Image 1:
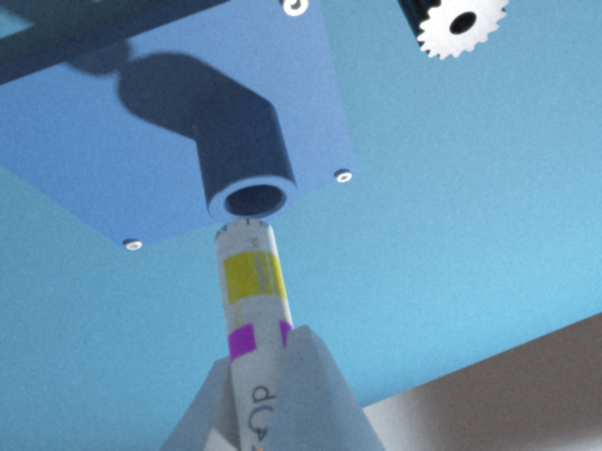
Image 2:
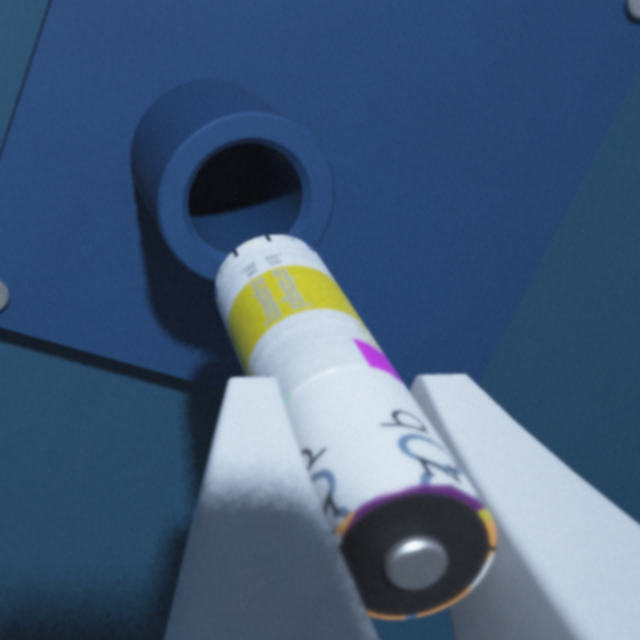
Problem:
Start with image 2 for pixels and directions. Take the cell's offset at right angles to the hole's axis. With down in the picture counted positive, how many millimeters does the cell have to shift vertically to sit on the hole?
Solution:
-8 mm
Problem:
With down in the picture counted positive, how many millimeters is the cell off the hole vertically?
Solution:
8 mm
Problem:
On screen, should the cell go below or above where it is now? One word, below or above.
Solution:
above
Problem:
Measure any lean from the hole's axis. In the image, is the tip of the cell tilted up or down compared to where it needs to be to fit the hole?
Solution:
up
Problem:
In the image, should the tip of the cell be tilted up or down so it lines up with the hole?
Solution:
down
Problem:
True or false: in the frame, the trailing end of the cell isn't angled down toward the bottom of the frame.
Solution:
False
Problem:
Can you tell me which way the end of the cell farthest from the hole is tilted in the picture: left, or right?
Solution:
Left
